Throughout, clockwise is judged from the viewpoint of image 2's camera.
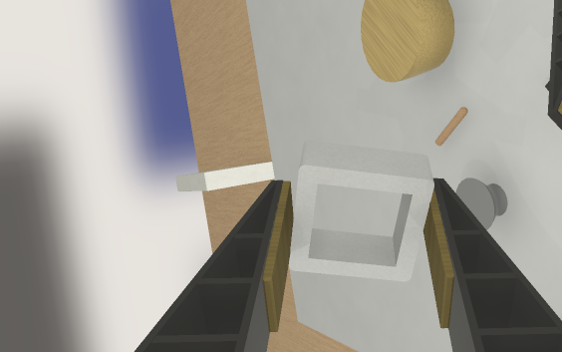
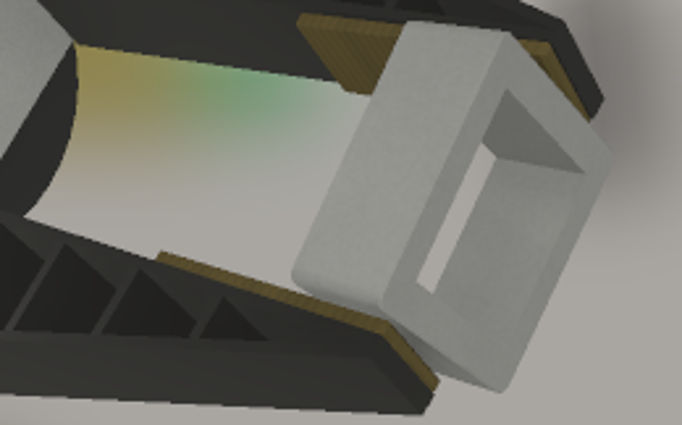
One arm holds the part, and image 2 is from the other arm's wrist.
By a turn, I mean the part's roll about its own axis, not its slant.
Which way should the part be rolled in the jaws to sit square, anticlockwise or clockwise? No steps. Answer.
clockwise
